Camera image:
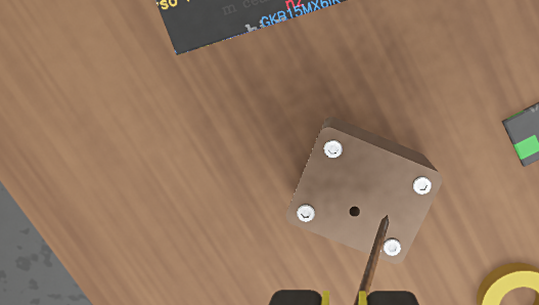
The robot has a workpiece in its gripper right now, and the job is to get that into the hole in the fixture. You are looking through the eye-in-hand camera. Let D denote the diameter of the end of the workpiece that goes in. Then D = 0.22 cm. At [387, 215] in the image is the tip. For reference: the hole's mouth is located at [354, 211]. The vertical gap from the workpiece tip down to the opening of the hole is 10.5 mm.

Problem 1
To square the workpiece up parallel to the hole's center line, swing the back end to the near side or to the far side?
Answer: Near side
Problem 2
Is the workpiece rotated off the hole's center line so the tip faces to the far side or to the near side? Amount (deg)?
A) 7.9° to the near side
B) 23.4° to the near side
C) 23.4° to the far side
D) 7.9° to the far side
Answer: A
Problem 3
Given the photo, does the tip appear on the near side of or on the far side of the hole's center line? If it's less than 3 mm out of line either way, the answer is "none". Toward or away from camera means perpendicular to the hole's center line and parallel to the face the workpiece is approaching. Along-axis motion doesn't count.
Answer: none
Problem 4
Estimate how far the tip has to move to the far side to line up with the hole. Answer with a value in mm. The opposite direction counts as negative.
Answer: 1.9
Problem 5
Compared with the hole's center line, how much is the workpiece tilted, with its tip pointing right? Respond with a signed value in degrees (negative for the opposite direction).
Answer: 17.1
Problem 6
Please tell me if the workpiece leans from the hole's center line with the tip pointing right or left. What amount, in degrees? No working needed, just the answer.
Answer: Right, 17.1°
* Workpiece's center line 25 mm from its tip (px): [367, 279]
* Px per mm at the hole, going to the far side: 3.1
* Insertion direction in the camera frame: [0.00, -0.20, 0.98]
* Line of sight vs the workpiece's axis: 34.6°
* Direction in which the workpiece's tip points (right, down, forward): [0.27, -0.36, 0.89]
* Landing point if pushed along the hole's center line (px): [383, 201]
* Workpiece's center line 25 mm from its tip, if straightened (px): [400, 263]
